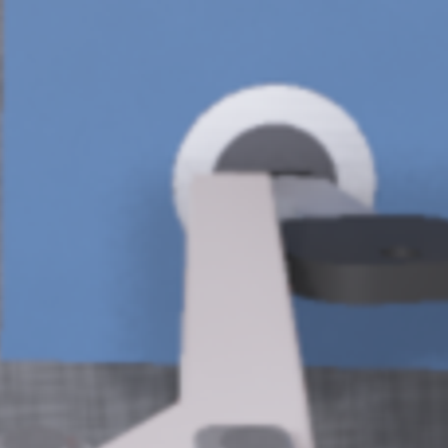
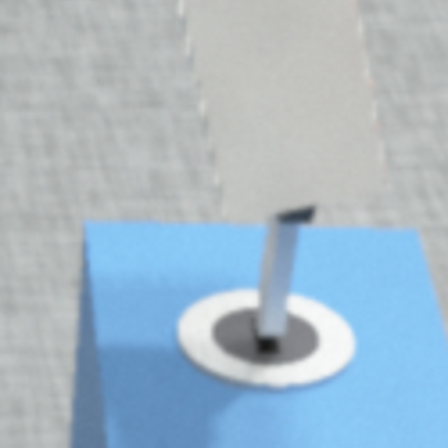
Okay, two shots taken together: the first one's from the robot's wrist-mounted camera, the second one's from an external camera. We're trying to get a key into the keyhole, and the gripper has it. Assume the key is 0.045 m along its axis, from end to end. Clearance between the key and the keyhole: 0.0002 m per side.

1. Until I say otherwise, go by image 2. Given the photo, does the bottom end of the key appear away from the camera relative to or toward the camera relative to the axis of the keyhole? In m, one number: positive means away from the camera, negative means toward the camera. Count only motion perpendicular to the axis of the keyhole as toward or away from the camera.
-0.001
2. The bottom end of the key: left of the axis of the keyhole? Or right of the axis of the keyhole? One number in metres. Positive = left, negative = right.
0.000
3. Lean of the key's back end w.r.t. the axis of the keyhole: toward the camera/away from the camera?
toward
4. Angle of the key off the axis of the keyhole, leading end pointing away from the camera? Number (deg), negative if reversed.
10.9
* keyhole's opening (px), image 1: (274, 184)
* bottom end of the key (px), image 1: (281, 187)
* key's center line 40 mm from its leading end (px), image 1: (398, 270)
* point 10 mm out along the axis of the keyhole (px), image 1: (281, 201)
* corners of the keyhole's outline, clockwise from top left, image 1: (234, 170), (314, 172), (313, 198), (233, 197)
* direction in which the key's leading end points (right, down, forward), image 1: [-0.19, -0.19, 0.96]
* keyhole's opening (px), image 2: (265, 336)
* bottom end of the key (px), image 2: (267, 328)
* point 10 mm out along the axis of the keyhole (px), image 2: (272, 271)
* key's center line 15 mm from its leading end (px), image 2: (279, 243)
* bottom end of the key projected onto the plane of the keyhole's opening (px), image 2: (266, 339)
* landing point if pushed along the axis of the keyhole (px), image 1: (280, 185)
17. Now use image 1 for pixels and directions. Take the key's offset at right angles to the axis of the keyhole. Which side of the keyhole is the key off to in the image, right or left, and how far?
Right, 1 mm
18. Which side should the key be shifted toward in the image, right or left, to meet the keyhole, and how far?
Left, 1 mm
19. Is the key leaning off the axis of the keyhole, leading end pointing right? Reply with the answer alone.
no
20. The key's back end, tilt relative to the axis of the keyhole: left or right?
right
